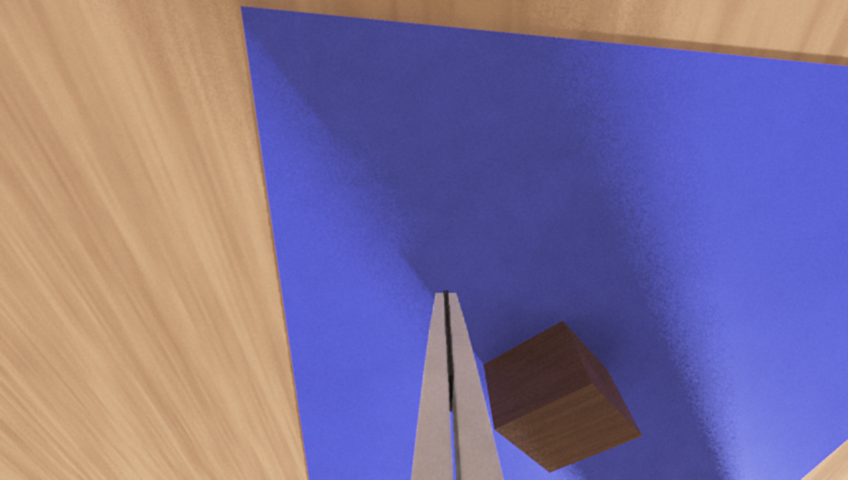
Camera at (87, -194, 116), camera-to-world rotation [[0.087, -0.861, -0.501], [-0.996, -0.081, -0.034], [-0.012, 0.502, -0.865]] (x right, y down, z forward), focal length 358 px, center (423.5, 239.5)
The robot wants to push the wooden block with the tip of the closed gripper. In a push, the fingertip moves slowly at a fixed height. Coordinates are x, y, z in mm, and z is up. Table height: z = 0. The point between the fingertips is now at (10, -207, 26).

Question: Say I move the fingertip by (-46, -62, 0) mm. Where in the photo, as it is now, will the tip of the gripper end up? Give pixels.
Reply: (586, 408)

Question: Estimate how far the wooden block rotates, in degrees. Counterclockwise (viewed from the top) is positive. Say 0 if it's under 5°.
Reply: -30
